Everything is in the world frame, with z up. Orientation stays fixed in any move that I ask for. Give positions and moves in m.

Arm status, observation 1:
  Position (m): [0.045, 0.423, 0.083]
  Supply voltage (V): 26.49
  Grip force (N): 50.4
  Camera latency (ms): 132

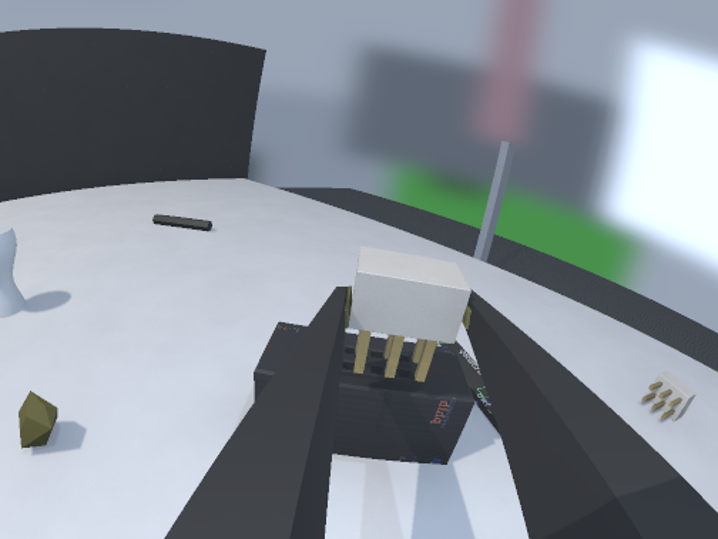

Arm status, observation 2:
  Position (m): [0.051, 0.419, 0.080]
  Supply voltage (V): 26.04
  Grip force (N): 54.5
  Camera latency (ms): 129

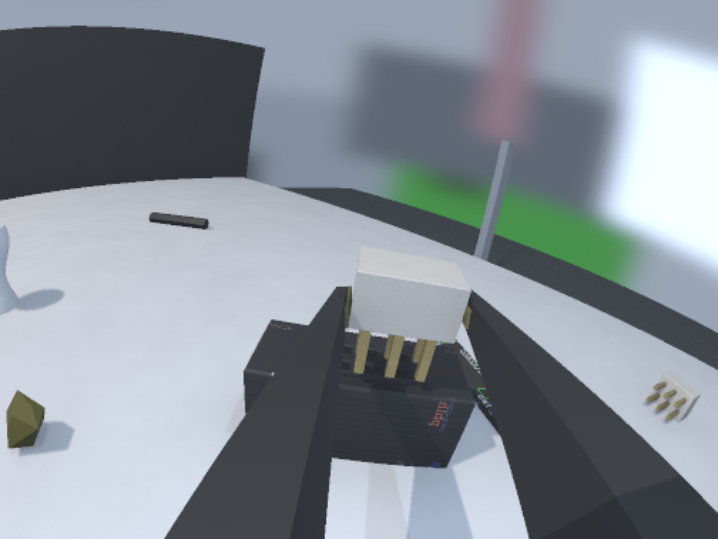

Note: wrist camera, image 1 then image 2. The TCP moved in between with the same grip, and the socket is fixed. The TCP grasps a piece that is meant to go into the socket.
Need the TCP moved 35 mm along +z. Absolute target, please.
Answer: [0.051, 0.419, 0.115]

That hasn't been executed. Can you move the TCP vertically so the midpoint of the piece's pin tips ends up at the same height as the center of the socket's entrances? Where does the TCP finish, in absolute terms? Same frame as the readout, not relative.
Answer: [0.051, 0.419, 0.076]
